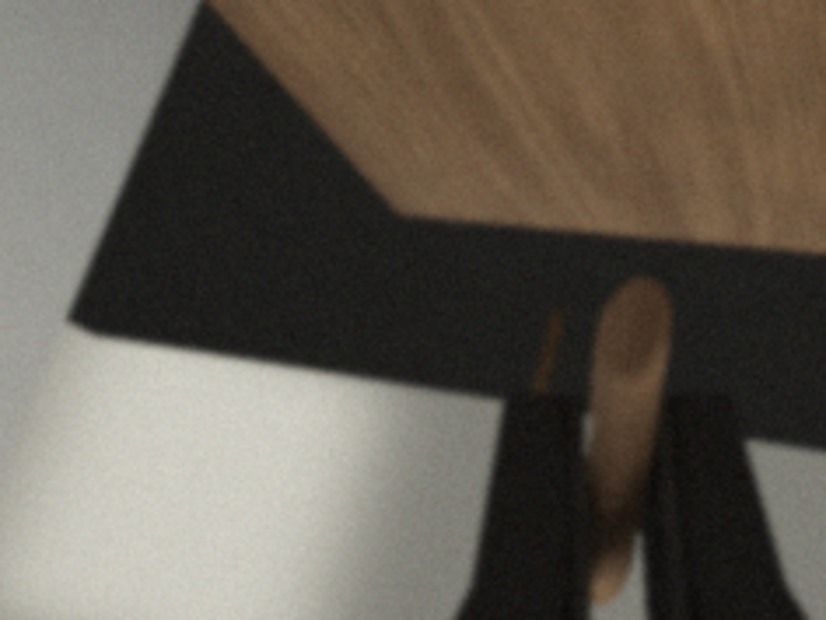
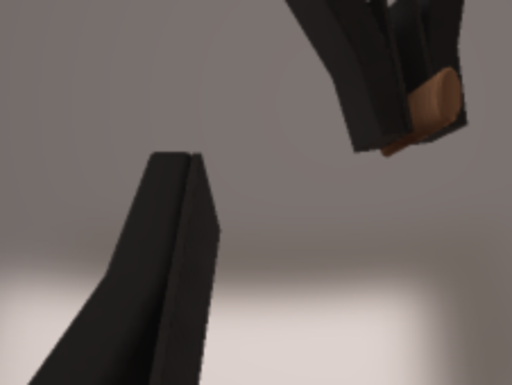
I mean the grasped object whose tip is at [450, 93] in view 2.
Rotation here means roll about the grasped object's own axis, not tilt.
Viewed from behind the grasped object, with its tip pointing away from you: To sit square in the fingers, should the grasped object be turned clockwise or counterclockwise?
clockwise
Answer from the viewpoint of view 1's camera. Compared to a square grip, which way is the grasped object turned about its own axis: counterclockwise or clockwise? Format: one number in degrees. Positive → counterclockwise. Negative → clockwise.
-15
